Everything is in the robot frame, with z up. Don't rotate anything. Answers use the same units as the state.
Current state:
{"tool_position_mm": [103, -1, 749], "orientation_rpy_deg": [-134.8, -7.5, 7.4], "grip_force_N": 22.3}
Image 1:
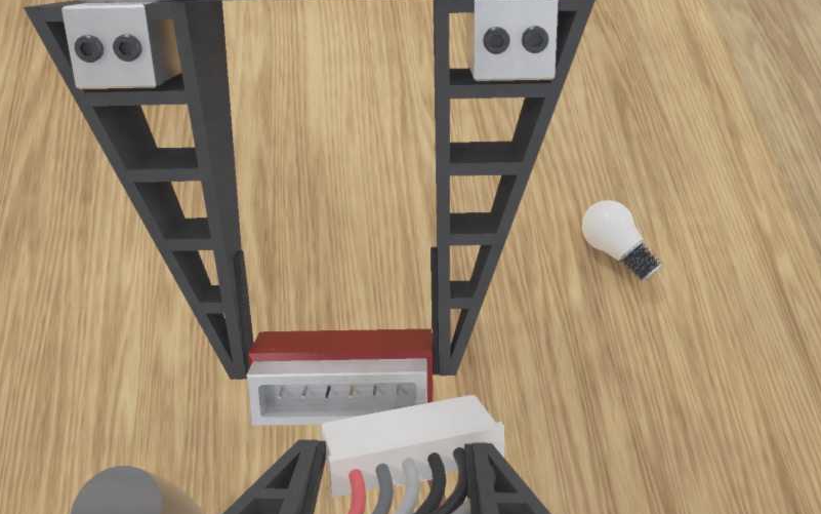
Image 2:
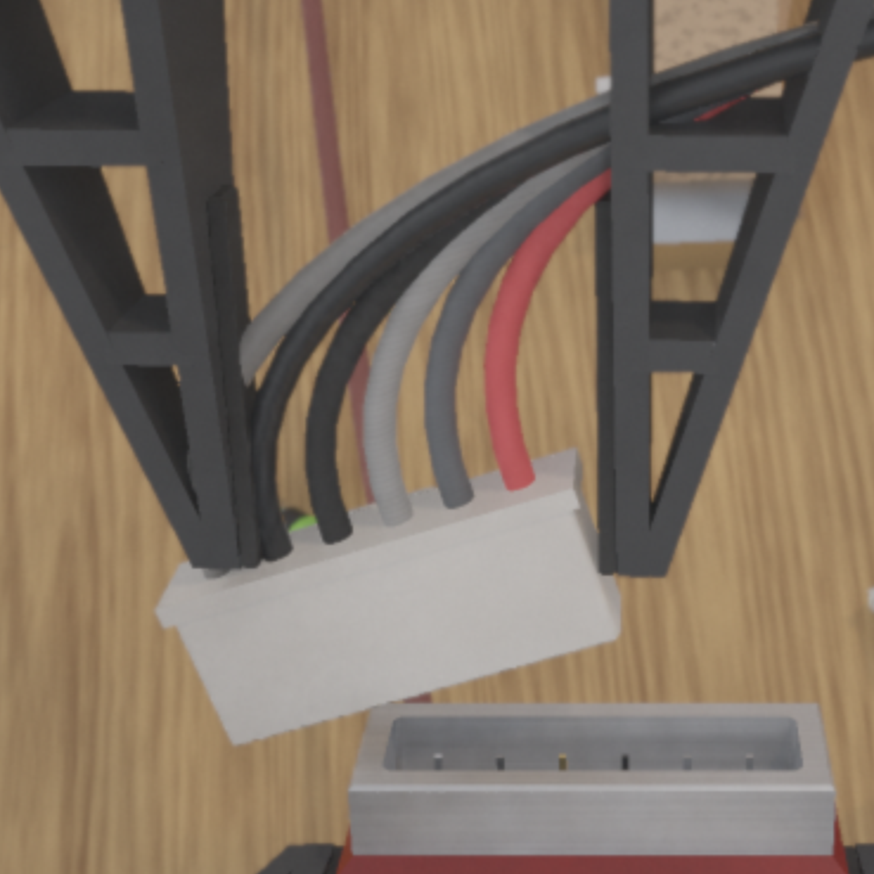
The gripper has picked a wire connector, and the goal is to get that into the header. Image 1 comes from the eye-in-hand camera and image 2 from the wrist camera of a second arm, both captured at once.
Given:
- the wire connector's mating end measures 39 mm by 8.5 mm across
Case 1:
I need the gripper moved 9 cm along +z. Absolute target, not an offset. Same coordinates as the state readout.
[103, -1, 839]
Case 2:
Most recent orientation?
[-134.8, -7.5, 7.4]
